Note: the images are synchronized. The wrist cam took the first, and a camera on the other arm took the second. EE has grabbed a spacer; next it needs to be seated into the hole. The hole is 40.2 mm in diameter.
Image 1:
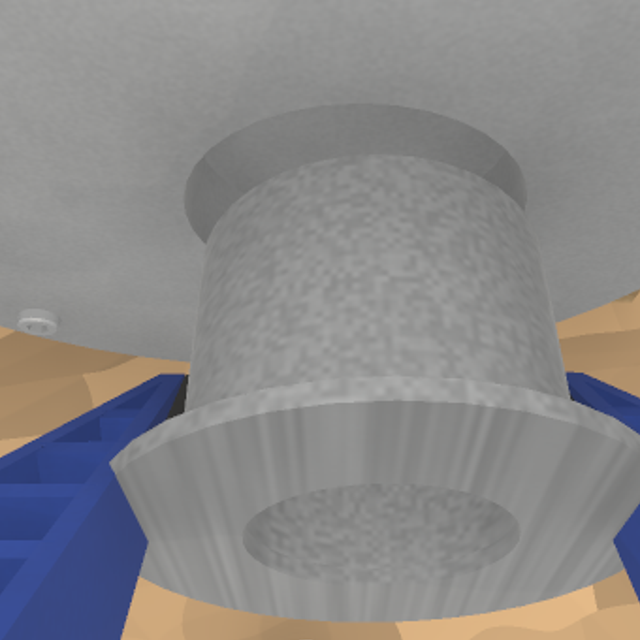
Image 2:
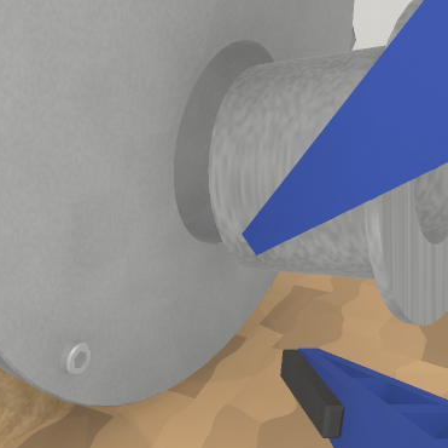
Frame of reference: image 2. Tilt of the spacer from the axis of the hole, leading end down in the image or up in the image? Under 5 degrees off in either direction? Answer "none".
down
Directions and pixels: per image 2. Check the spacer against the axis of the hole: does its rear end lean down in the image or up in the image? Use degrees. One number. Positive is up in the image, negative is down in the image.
11
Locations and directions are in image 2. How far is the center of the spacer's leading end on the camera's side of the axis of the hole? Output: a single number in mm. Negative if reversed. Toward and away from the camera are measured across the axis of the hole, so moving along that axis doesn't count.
-2.8
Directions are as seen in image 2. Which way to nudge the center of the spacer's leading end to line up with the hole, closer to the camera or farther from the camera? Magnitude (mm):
closer, 2.8 mm
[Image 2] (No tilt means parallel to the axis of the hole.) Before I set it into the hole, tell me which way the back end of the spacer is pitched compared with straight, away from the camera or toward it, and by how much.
Toward the camera by 3°
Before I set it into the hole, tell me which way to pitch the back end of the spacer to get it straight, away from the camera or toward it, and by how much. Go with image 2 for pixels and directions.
Away from the camera by 3°
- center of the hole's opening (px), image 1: (354, 214)
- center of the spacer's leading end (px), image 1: (370, 278)
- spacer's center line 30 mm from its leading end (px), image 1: (379, 518)
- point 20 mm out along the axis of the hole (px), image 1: (357, 371)
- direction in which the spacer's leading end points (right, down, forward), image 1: [0.00, -0.80, 0.60]
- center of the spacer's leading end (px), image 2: (265, 169)
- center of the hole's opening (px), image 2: (233, 146)
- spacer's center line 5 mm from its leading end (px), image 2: (288, 168)
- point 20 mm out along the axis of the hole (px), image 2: (328, 162)
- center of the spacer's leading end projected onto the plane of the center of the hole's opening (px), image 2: (236, 164)
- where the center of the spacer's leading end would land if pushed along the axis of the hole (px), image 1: (369, 231)
